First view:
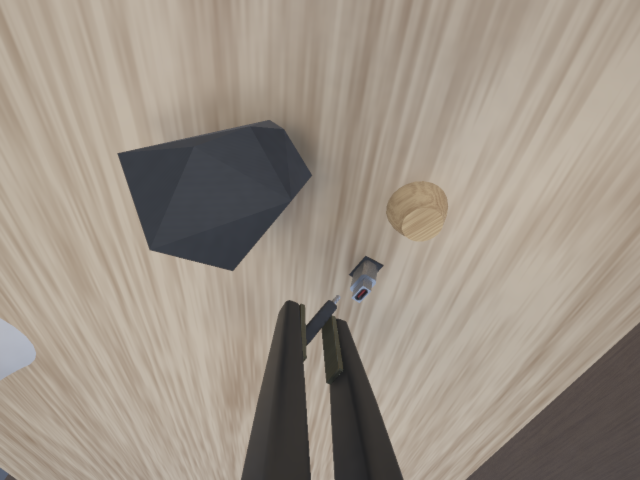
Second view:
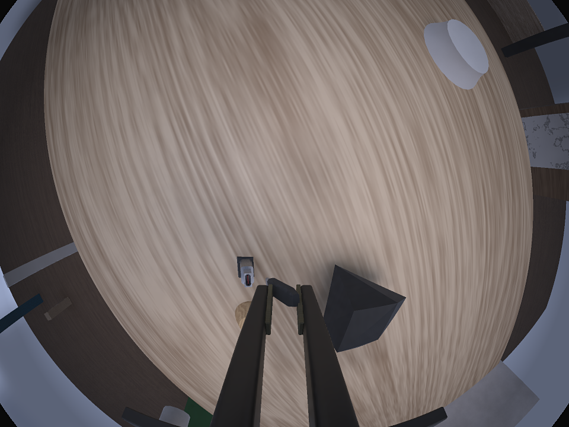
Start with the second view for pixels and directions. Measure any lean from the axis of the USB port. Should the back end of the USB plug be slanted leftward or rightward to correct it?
It should be slanted leftward.

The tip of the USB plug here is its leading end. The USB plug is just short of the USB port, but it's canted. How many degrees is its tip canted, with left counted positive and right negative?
+17°

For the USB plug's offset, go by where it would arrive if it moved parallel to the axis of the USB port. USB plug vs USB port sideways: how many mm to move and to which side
12.8 mm, left

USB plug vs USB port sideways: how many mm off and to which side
12.8 mm, right

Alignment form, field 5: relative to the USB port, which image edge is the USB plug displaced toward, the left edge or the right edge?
Right edge

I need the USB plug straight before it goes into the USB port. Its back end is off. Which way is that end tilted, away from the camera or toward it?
Toward the camera.

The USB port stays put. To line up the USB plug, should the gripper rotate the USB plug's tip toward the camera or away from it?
Rotate the tip 9° toward the camera.
